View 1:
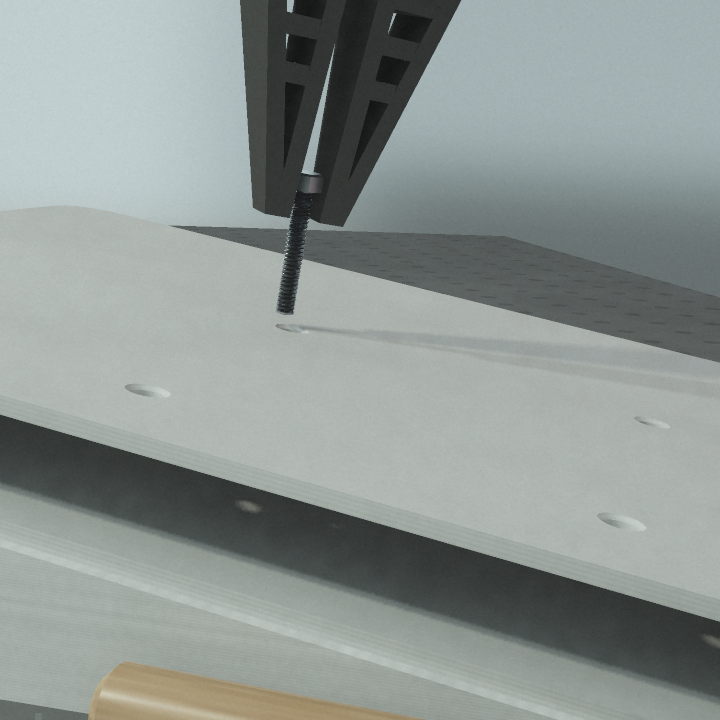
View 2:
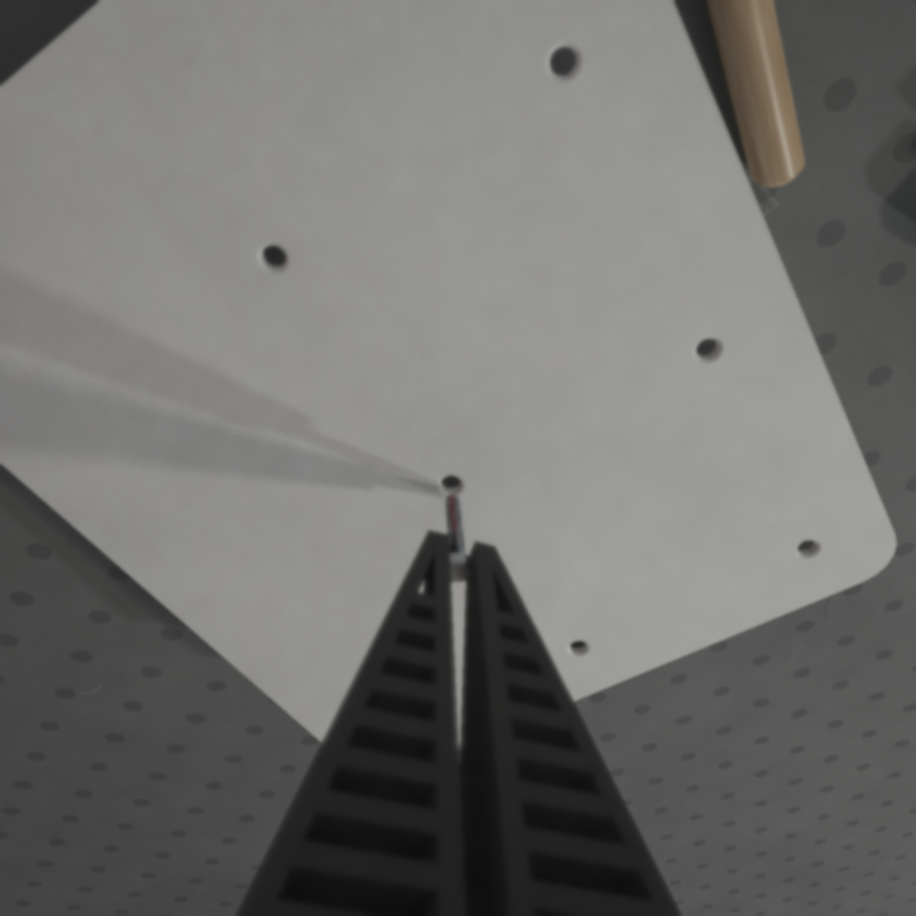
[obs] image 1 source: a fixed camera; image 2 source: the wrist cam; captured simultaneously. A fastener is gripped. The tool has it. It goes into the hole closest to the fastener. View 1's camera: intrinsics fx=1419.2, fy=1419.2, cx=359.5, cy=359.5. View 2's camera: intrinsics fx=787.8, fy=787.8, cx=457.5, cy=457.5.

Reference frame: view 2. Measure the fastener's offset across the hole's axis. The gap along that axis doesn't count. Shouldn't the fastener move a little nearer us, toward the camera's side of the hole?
Yes
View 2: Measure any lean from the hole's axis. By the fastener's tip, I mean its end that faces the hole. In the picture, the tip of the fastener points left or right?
left
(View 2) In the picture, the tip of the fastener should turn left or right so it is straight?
right
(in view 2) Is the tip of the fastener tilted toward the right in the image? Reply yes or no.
no
